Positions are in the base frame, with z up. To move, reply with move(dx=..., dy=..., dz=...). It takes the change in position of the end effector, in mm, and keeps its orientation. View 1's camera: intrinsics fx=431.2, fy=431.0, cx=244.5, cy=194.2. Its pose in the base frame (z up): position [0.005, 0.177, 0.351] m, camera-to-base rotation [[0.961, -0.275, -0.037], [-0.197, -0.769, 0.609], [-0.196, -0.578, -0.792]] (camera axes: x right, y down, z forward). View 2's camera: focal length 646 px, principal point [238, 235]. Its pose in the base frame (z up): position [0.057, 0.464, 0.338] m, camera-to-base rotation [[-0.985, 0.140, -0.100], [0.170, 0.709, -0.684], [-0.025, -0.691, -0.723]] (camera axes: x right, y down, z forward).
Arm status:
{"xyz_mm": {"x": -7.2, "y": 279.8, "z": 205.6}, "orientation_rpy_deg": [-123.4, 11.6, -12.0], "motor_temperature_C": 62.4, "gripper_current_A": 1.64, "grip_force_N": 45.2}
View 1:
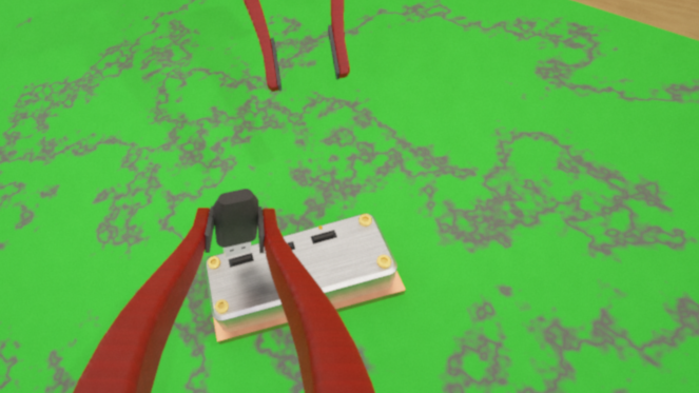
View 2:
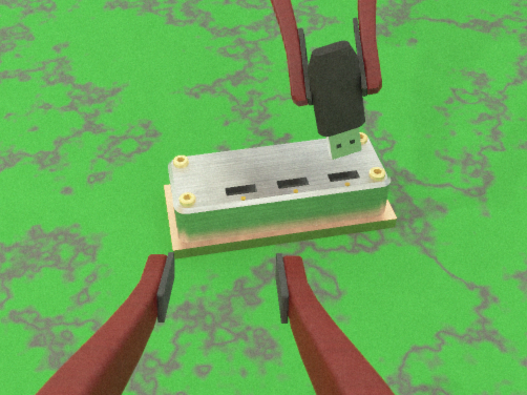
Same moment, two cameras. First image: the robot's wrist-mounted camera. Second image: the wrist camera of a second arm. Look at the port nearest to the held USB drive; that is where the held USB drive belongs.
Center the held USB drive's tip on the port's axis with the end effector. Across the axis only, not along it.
move(dx=-0.2, dy=0.8, dz=0.0)

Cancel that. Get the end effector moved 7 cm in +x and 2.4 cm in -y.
move(dx=70.0, dy=-24.0, dz=0.0)

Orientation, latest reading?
[-123.4, 11.6, -12.0]
